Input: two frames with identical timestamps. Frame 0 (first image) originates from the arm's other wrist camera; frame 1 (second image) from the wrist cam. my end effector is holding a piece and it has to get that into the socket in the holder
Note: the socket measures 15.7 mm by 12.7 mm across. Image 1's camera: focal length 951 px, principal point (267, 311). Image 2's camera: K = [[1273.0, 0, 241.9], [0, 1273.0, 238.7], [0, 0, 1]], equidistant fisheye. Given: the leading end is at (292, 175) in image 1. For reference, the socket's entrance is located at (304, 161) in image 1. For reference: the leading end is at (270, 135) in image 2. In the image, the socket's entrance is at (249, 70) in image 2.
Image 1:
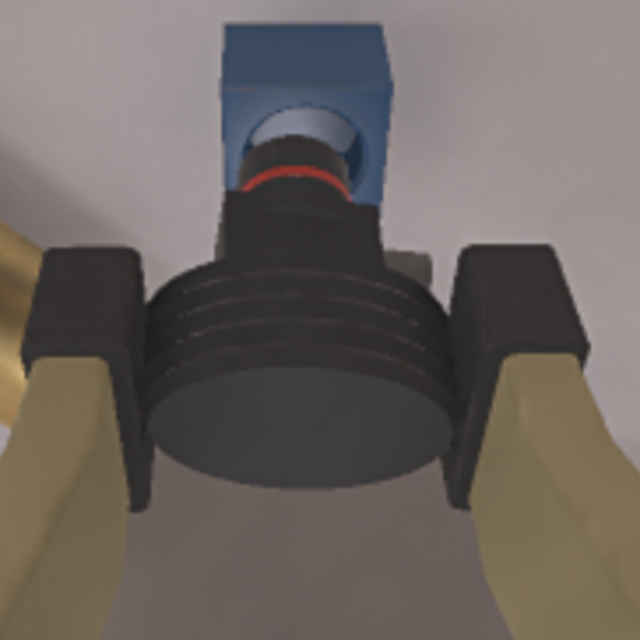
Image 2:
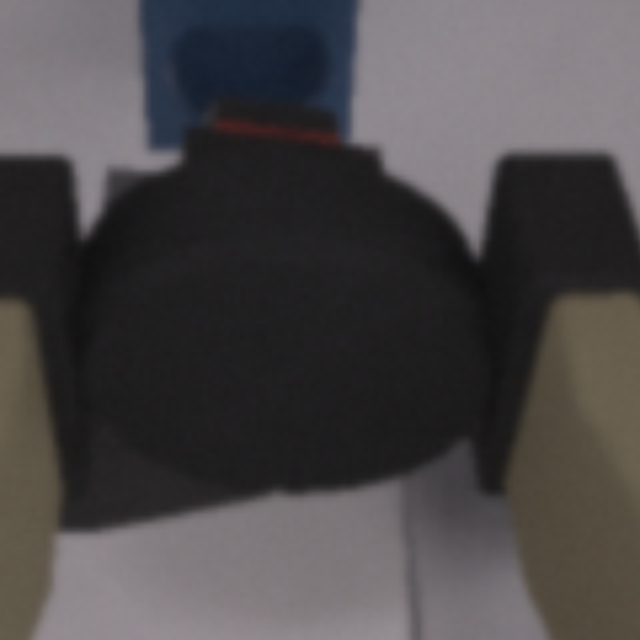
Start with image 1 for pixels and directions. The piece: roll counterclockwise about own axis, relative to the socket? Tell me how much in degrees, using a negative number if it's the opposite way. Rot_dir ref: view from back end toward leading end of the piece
-9
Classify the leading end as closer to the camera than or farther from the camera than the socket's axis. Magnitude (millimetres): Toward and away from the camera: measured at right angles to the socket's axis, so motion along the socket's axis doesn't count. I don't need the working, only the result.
3.0 mm closer
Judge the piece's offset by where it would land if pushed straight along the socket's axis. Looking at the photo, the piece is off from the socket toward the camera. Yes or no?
Yes
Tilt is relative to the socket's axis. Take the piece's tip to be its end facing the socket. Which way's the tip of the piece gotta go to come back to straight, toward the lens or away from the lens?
Away
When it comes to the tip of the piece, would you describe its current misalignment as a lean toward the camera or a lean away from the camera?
Toward
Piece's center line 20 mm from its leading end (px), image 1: (296, 297)
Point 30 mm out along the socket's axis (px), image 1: (313, 314)
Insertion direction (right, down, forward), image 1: [0.00, -0.69, 0.73]
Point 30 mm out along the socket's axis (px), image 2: (259, 273)
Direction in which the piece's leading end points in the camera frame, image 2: [-0.02, -0.57, 0.82]
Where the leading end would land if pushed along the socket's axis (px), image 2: (267, 92)
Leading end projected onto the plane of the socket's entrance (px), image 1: (291, 143)
